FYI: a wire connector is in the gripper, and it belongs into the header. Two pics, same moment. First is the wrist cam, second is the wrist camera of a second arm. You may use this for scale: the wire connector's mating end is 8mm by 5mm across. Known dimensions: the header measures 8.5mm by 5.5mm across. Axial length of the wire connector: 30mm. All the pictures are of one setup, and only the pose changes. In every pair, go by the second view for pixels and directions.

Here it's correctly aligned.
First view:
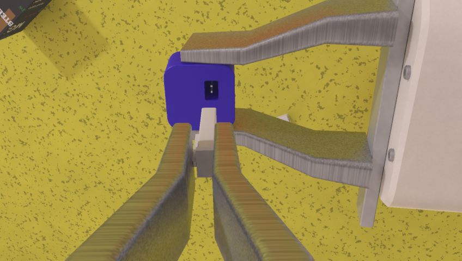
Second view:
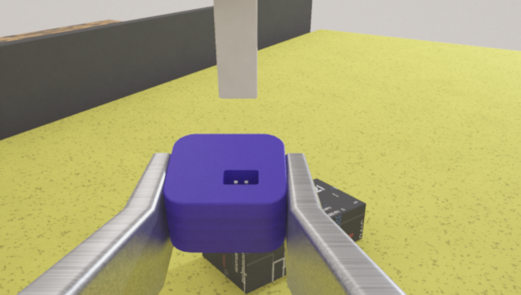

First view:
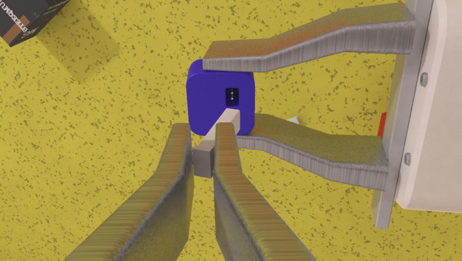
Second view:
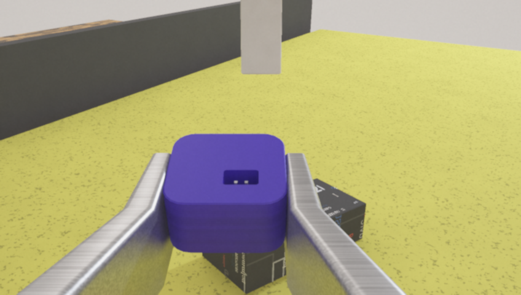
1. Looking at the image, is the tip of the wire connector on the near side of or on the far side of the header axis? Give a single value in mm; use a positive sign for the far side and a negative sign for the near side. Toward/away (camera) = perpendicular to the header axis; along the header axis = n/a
0
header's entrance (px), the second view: (240, 177)
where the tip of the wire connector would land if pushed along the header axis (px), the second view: (261, 177)

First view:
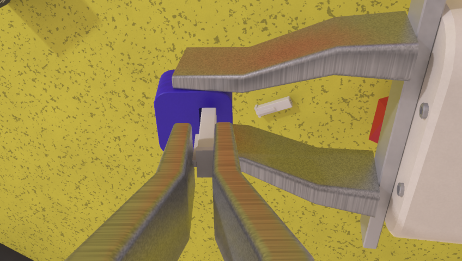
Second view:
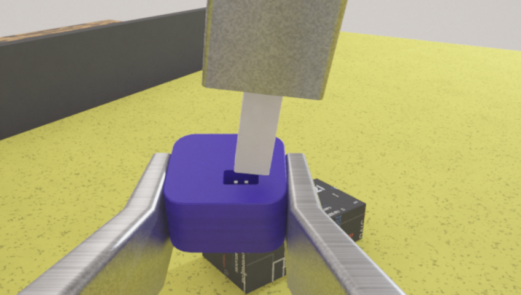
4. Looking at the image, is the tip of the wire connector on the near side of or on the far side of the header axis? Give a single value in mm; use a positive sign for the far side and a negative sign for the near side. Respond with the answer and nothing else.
-1
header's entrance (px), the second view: (240, 177)
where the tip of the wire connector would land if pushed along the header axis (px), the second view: (251, 180)

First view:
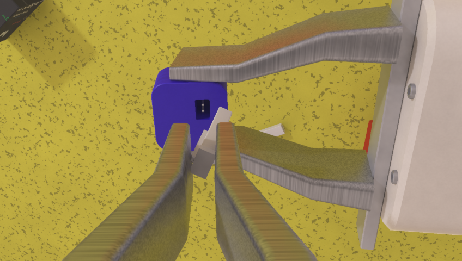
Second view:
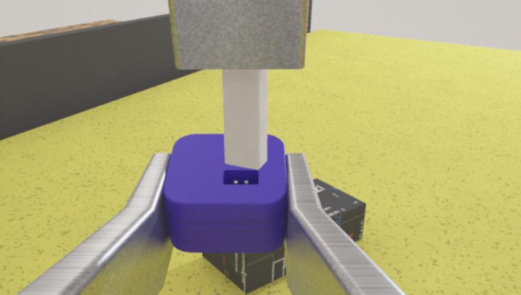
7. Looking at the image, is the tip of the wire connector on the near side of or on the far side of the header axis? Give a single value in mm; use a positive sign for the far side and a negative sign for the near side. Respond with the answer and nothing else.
-7
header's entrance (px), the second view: (240, 177)
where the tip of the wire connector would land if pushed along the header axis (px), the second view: (246, 197)
